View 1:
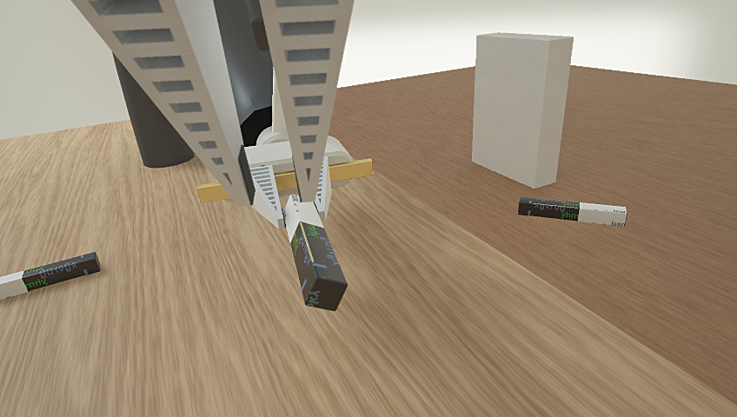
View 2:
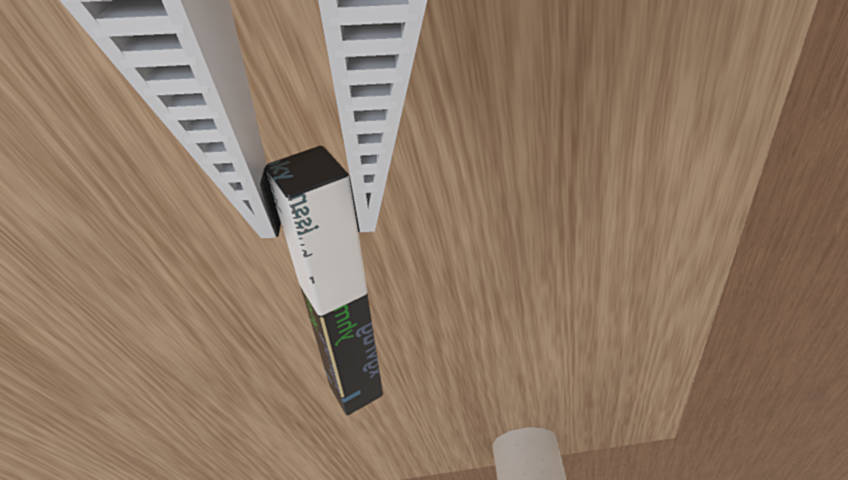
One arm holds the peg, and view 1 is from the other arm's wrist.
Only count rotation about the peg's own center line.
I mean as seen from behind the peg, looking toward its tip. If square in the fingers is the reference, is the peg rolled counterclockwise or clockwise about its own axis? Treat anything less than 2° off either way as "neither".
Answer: Counterclockwise
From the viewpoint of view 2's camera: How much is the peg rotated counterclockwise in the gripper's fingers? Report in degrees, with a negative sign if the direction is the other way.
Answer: +28.5
